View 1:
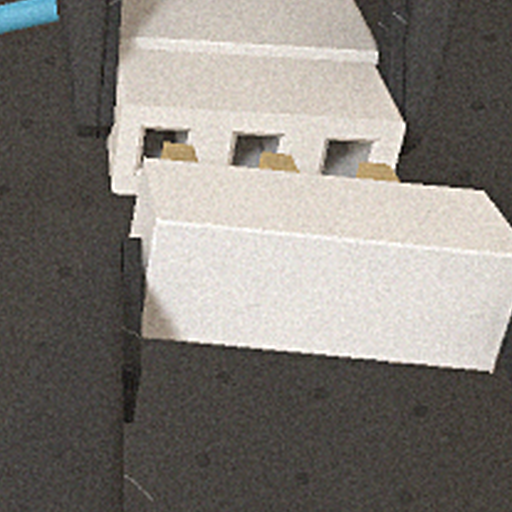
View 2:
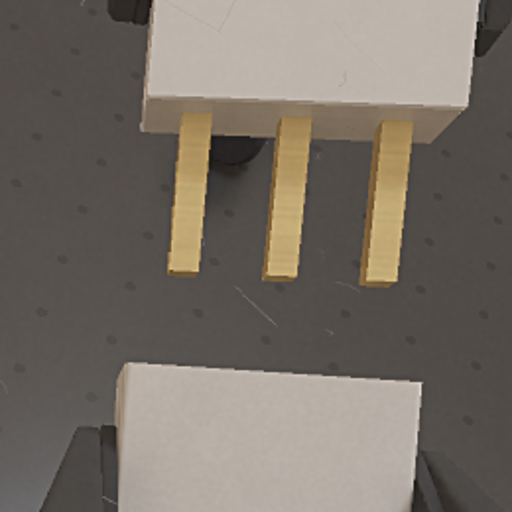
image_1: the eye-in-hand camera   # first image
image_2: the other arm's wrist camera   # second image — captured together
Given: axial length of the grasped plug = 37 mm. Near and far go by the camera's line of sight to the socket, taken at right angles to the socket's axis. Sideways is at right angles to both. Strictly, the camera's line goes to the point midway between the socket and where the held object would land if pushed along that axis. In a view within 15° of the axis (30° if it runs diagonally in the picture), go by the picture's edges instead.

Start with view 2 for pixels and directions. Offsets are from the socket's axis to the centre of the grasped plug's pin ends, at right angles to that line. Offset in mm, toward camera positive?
4 mm

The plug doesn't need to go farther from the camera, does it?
Yes, it does.

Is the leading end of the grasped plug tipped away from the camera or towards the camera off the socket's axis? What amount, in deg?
away, 5°

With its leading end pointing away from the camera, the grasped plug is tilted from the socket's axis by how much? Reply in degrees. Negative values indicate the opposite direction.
5

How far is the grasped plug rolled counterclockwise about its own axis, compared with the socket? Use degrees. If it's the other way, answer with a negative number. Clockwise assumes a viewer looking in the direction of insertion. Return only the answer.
-2

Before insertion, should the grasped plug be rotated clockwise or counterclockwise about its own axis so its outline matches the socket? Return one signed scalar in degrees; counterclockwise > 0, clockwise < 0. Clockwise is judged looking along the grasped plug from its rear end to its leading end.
2

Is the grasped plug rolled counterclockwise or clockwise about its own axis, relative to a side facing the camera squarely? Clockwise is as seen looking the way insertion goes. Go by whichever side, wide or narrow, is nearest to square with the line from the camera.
counterclockwise
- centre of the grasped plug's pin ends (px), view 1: (273, 167)
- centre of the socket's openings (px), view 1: (255, 158)
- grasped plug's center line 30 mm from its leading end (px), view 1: (317, 270)
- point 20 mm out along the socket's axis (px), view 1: (276, 229)
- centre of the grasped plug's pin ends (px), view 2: (279, 278)
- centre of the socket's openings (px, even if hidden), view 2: (262, 381)
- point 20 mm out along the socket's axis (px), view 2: (275, 227)
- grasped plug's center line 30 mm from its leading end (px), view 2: (302, 30)
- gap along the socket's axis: 12 mm
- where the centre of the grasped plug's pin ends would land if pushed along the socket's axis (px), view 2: (271, 375)
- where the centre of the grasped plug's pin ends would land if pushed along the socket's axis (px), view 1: (260, 126)

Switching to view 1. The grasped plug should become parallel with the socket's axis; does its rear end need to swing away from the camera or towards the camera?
away

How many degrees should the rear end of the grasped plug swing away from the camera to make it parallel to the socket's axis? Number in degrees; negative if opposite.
4
